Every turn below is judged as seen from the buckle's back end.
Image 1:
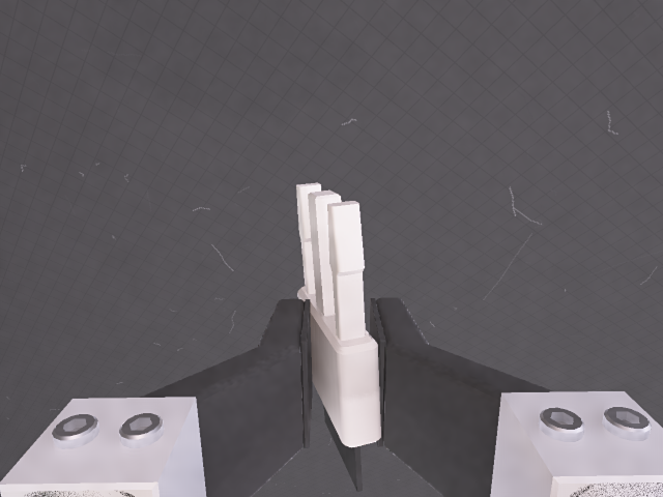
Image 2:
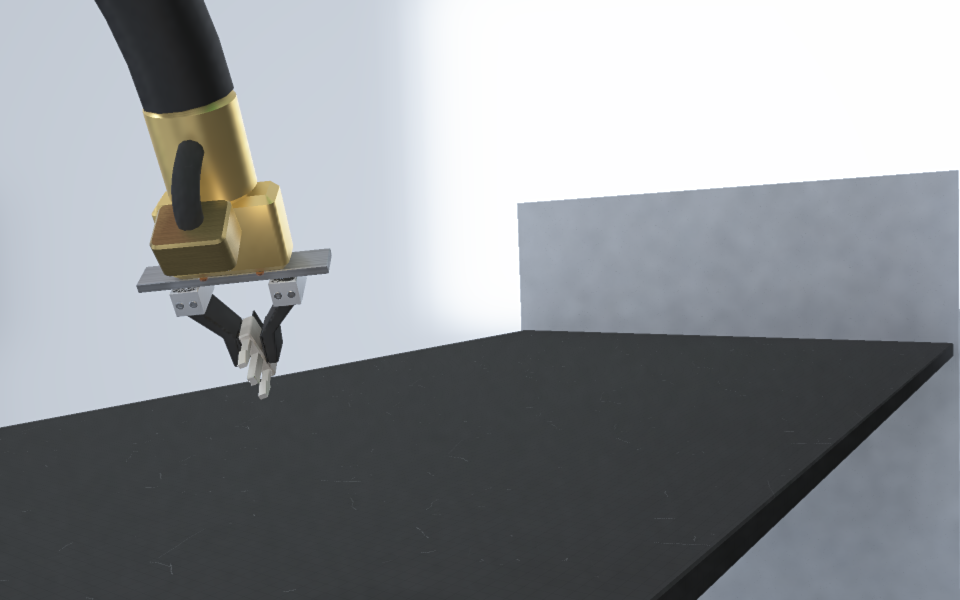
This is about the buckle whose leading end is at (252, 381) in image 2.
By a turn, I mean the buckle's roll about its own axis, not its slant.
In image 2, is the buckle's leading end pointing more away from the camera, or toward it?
toward

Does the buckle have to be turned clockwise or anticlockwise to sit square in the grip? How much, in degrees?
anticlockwise, 16 degrees
